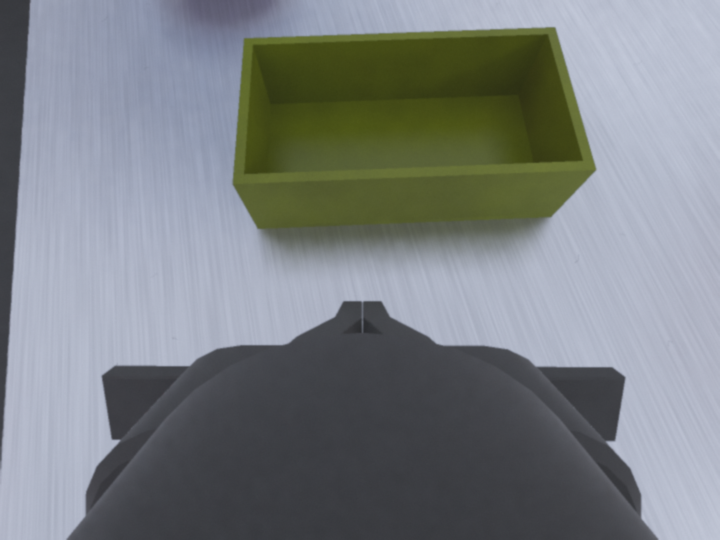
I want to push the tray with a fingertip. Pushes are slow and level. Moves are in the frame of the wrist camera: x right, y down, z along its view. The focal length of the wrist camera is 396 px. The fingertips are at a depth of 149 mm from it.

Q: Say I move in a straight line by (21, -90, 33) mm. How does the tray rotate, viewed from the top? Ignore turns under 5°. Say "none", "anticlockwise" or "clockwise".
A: none
